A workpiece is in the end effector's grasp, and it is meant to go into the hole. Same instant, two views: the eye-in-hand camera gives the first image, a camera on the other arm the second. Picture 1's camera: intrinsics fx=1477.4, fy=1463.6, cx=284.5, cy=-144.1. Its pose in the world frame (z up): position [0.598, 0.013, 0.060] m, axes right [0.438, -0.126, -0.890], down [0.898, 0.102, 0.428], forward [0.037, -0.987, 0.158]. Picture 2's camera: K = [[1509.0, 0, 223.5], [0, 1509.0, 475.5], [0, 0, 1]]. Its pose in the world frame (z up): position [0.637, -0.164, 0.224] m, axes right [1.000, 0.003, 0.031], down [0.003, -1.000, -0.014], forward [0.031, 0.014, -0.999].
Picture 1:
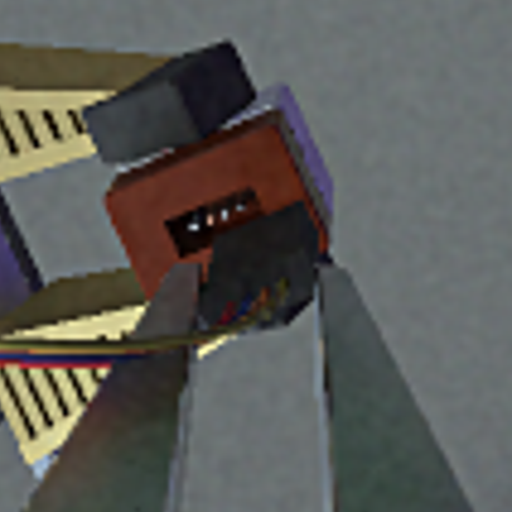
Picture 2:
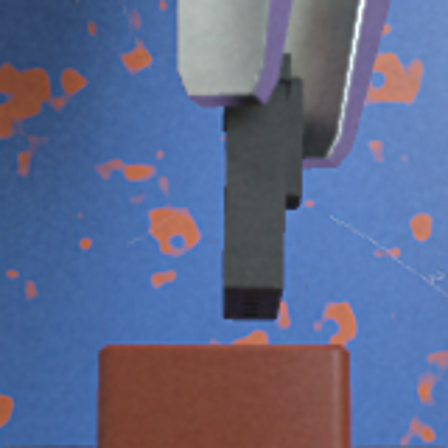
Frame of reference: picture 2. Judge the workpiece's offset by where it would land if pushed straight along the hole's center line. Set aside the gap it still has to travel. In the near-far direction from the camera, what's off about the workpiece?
It's too far from the camera.
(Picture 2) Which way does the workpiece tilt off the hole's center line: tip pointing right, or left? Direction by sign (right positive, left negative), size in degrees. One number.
-1
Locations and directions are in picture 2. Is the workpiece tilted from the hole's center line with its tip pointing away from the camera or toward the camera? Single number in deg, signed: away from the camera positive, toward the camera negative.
0
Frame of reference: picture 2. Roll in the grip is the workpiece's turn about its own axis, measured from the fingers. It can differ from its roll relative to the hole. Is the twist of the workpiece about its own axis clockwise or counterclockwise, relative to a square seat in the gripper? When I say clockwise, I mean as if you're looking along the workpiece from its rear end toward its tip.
Counterclockwise
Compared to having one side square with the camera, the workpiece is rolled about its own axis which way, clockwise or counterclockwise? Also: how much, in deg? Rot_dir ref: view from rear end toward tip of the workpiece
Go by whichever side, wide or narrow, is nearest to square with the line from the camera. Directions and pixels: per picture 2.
Counterclockwise, 1°
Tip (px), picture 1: [267, 234]
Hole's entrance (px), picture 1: [215, 221]
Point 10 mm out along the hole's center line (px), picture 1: [206, 249]
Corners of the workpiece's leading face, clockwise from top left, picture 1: [215, 236], [303, 198], [319, 232], [232, 270]
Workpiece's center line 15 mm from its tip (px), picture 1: [260, 283]
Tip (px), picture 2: [251, 306]
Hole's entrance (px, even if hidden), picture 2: [224, 372]
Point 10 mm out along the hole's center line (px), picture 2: [224, 237]
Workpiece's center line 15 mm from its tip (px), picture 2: [255, 119]
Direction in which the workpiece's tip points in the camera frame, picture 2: [-0.02, 0.99, -0.10]
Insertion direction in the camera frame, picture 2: [0.00, 1.00, -0.09]
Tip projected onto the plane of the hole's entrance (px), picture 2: [251, 385]
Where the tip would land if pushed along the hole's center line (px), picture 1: [271, 217]
